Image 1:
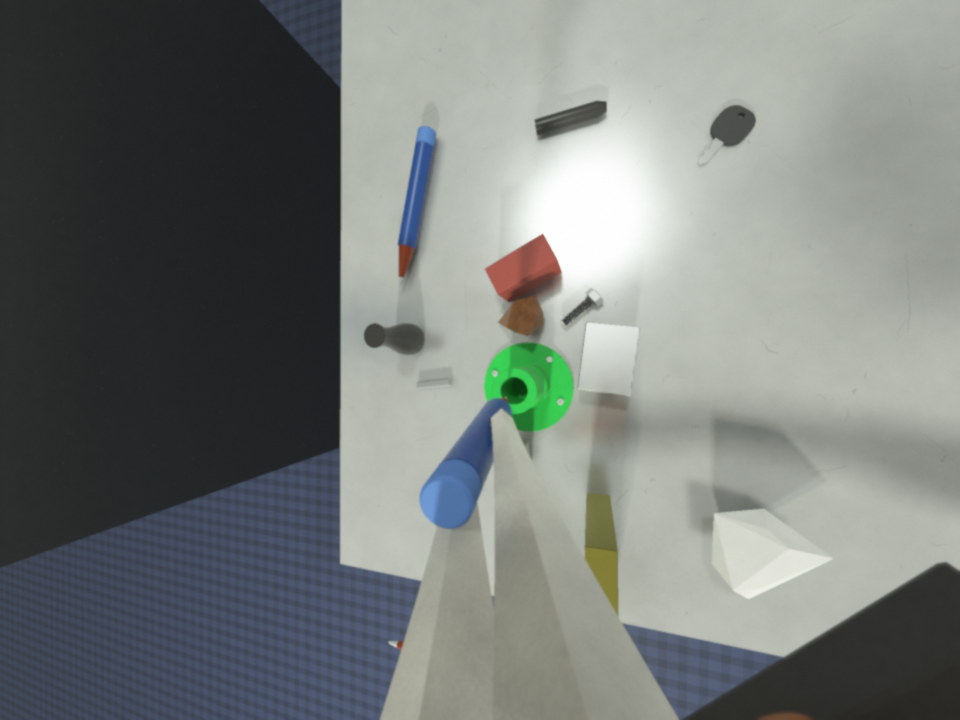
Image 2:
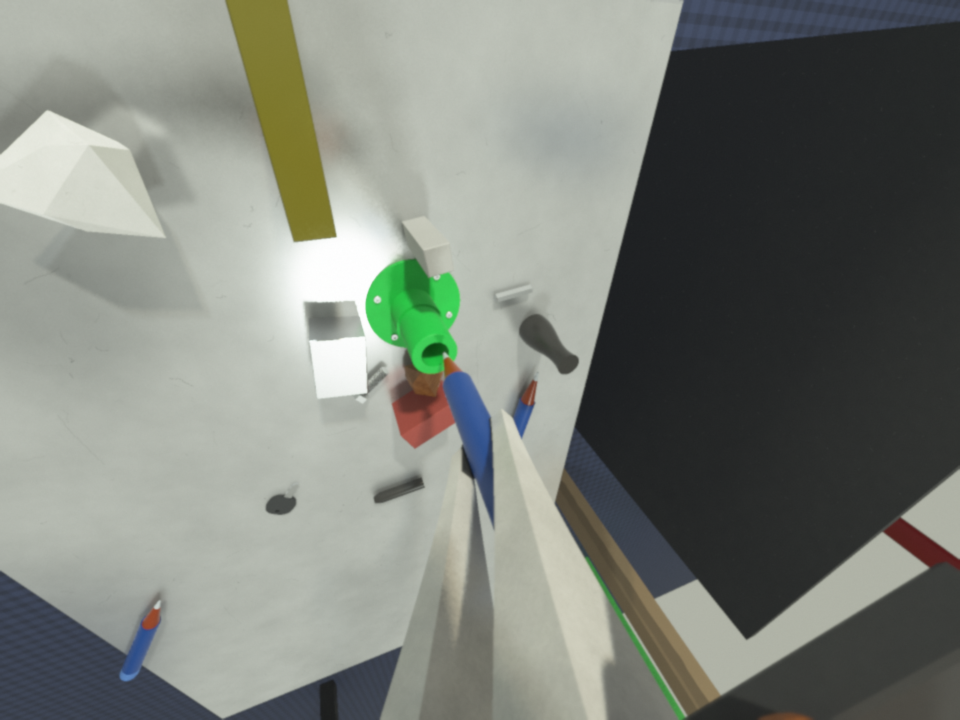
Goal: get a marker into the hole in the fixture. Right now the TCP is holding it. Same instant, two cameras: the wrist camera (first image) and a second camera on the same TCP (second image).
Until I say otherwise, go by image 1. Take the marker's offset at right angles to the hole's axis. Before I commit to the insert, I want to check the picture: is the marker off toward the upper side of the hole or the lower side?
It's off toward the lower side in the picture.
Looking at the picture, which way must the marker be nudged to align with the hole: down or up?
Up
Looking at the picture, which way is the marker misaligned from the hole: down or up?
Down
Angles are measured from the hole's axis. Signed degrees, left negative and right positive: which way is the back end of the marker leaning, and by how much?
+5.3°
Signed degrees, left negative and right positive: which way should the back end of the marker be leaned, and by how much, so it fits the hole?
-5.3°
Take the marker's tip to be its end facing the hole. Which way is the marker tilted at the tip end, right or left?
Left
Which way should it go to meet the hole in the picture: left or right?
Right
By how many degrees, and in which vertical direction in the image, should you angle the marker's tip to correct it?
6.8° down
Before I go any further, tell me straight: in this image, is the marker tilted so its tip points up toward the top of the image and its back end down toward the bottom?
Yes
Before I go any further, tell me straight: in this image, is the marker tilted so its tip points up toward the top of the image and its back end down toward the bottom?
Yes
